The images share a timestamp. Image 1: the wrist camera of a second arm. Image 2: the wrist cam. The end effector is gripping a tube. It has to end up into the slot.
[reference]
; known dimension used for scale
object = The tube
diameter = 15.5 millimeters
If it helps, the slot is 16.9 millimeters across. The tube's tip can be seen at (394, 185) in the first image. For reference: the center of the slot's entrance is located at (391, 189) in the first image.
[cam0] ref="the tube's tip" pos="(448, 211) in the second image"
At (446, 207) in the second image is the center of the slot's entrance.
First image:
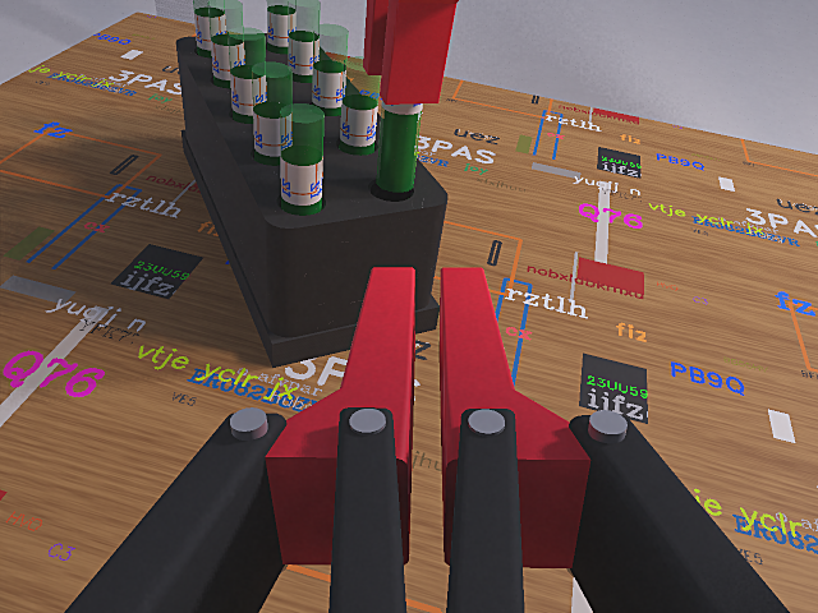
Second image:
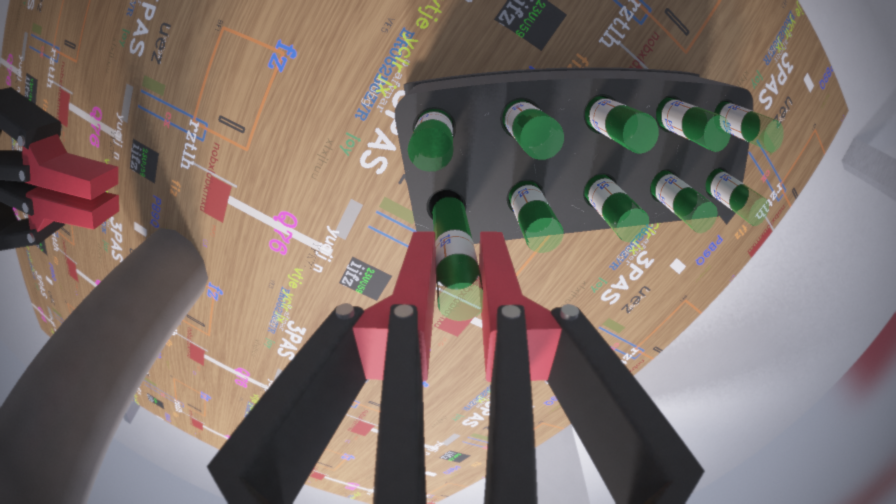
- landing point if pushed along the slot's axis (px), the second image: (448, 210)
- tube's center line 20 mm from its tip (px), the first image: (398, 140)

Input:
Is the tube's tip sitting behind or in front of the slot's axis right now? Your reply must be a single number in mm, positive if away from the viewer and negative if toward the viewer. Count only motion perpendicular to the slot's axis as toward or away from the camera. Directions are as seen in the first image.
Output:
1.8

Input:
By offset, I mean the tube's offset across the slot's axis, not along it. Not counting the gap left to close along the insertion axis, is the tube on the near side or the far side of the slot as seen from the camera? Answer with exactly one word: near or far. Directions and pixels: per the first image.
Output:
far

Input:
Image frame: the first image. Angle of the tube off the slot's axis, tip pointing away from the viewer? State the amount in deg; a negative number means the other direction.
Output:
-3
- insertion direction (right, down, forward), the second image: [0.00, -0.52, 0.85]

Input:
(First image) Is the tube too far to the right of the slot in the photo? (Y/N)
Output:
Y

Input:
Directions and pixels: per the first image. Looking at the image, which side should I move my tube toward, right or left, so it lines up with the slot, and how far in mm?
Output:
Left, 1.3 mm
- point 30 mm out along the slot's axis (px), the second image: (446, 238)
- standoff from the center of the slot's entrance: 0.9 mm
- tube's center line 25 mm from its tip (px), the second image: (452, 237)
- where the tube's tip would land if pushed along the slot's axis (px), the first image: (394, 187)
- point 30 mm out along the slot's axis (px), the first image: (398, 121)
